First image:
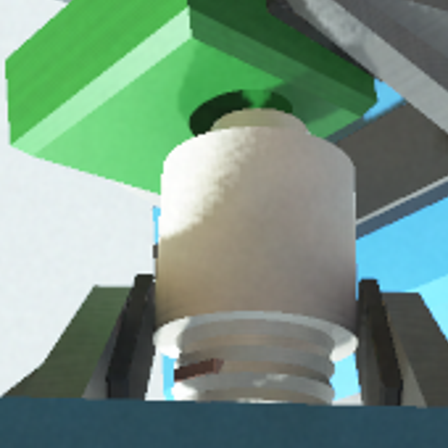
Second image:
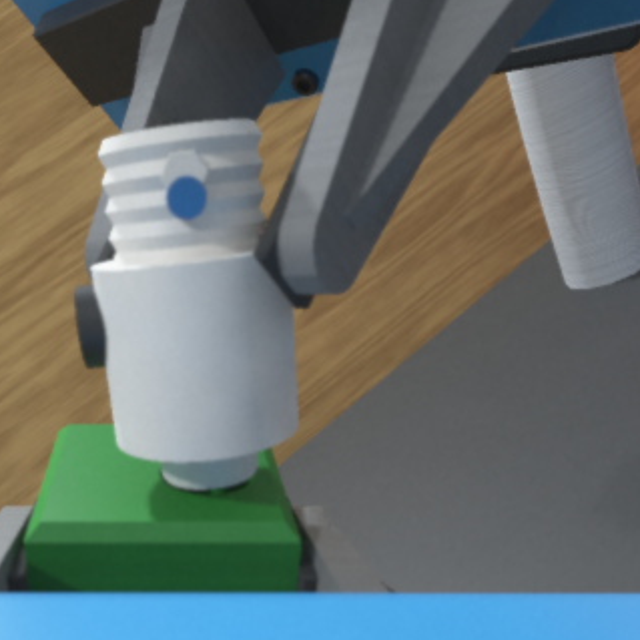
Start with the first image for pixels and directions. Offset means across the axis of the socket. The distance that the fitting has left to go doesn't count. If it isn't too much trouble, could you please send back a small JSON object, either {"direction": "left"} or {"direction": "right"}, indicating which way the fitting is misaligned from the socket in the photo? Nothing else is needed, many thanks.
{"direction": "right"}

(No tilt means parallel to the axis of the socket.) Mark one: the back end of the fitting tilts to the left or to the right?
left

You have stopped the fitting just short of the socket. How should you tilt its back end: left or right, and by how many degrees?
Right, 9.3°

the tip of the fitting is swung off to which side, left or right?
right

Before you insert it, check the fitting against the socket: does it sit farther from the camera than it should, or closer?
Farther

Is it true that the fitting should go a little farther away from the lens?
No
